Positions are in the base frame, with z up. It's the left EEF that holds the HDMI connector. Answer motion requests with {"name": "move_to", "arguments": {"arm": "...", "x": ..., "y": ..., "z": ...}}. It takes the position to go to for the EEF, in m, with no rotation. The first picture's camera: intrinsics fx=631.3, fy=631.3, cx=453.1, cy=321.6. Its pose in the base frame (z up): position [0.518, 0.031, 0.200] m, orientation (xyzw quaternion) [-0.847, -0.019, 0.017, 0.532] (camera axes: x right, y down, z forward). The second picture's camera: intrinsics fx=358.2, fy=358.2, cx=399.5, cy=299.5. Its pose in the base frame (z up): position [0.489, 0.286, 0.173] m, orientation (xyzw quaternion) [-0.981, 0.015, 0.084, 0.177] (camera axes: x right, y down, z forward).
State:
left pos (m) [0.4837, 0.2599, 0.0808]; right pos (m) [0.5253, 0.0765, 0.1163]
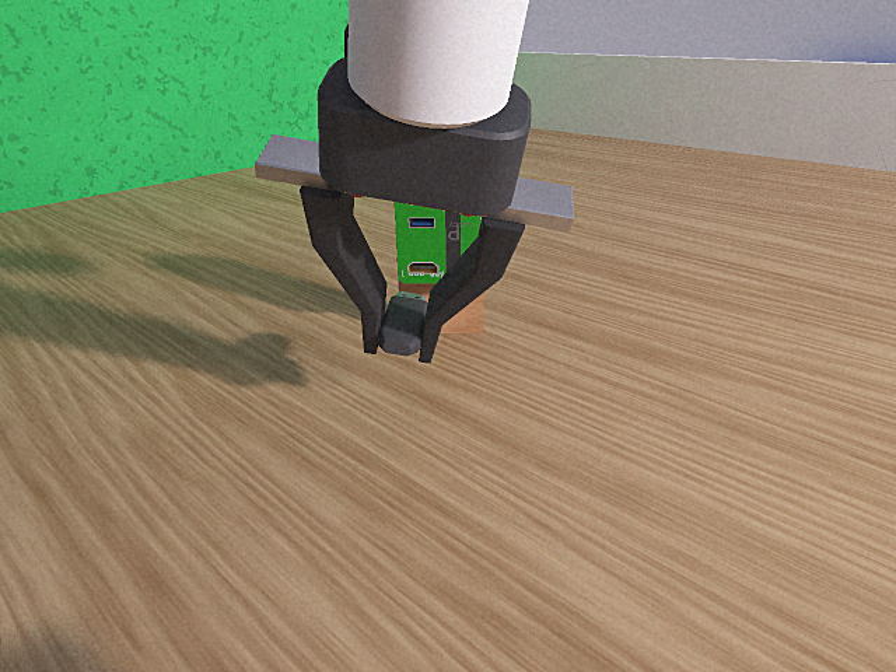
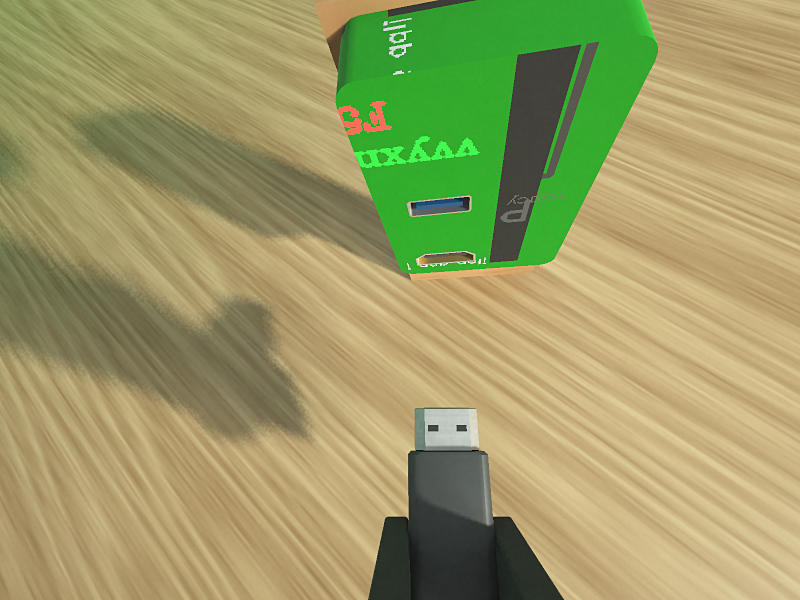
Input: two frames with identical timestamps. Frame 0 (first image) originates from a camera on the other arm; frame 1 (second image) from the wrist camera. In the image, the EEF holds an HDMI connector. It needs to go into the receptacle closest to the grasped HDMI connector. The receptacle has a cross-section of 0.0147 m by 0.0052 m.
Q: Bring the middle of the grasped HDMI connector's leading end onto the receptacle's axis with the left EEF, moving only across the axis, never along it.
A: {"name": "move_to", "arguments": {"arm": "left", "x": 0.4854, "y": 0.2599, "z": 0.0804}}
